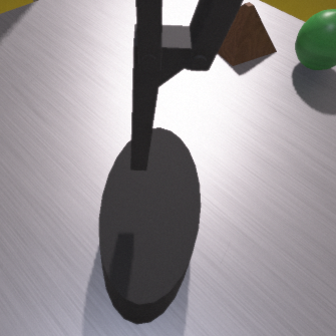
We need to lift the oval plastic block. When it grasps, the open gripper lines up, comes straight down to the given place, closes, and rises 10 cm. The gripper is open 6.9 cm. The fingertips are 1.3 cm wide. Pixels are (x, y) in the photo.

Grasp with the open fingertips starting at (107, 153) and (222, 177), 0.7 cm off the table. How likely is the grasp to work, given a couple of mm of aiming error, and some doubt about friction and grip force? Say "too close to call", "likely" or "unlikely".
too close to call
